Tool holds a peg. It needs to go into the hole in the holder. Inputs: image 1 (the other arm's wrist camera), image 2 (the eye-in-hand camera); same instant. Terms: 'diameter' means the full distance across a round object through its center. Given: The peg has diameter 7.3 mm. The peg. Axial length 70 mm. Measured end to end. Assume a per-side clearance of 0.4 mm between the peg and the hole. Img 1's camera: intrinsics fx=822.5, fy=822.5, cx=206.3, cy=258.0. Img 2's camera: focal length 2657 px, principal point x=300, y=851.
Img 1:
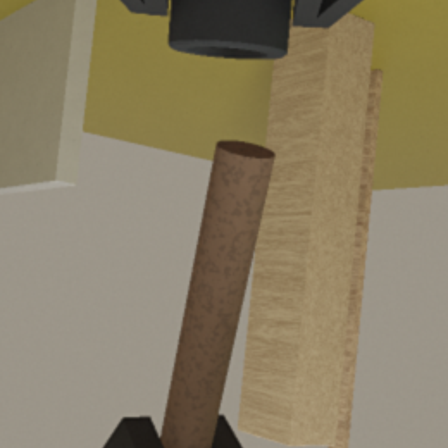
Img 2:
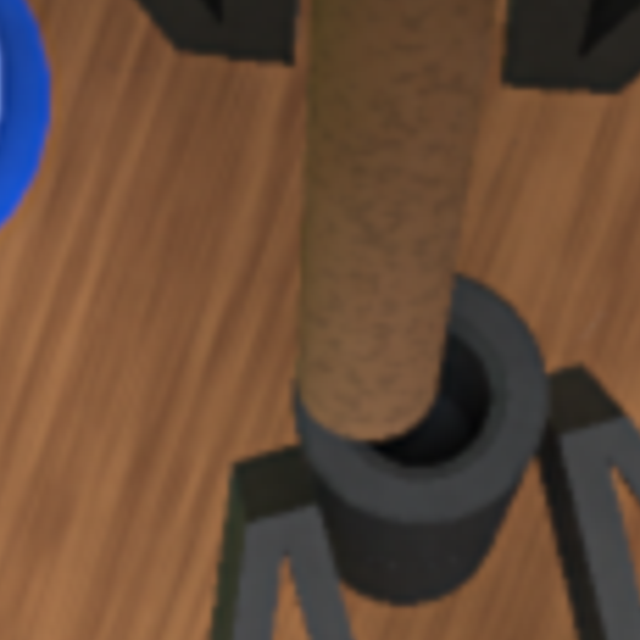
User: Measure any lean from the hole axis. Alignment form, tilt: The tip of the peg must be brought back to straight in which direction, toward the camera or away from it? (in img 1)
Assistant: The tip must be brought back 13.8° away from the camera.
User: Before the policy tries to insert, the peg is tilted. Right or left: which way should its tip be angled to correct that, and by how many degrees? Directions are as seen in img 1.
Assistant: Left, 6.4 degrees
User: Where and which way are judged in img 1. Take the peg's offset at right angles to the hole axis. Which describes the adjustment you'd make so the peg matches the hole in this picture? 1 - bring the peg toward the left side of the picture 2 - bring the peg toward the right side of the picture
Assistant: 1
